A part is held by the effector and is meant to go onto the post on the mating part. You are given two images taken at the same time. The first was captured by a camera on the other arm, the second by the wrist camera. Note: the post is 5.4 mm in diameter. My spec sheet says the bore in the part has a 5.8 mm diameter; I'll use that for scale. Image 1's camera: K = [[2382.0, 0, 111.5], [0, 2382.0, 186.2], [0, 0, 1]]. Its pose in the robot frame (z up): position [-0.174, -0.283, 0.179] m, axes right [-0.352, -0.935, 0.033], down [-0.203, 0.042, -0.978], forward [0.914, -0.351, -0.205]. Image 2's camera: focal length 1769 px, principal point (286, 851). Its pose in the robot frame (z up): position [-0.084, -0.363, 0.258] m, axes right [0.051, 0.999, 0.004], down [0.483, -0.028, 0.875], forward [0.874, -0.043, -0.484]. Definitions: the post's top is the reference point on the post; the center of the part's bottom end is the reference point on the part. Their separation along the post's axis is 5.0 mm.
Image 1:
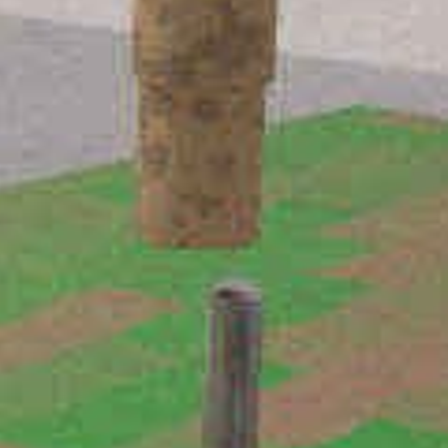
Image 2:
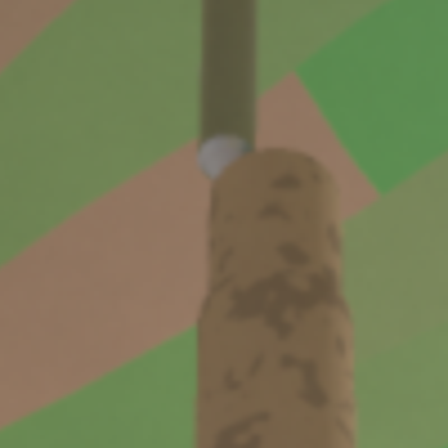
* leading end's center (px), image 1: (196, 236)
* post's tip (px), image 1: (236, 285)
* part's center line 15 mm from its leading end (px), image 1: (202, 79)
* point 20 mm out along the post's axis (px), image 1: (245, 78)
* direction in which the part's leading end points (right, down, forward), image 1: [-0.03, 0.98, 0.20]
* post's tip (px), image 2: (226, 165)
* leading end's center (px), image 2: (275, 200)
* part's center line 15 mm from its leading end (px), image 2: (275, 321)
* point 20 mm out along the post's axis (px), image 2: (224, 324)
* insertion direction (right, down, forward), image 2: [0.00, -0.88, 0.48]
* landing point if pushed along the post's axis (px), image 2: (275, 162)
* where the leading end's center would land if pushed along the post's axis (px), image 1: (194, 288)
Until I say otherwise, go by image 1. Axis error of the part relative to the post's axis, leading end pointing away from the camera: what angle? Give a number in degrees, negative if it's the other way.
0.0
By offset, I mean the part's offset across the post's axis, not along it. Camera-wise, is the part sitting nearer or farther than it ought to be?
nearer
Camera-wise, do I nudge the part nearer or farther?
farther
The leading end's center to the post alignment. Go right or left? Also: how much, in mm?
4.0 mm right
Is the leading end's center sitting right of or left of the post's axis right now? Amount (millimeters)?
4.0 mm left
